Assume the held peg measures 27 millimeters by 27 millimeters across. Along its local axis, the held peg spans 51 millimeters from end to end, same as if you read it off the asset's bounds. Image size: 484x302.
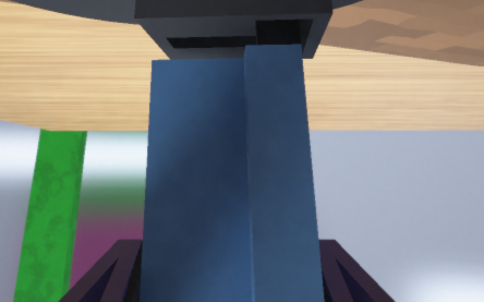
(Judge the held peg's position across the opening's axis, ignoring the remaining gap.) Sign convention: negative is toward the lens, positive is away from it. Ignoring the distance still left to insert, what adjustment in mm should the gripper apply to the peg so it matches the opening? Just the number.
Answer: -1.2
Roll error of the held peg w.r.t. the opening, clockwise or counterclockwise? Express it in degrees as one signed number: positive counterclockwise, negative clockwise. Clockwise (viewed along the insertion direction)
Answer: -5
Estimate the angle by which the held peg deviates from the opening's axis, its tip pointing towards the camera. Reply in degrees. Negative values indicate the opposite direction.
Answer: 0
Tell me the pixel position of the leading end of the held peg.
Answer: (222, 63)
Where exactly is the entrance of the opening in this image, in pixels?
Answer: (237, 41)
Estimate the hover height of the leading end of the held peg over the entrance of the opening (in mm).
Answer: 4.0
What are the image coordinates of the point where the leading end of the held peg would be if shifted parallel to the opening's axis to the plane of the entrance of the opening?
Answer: (222, 43)
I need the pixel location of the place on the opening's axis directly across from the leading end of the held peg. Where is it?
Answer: (237, 61)
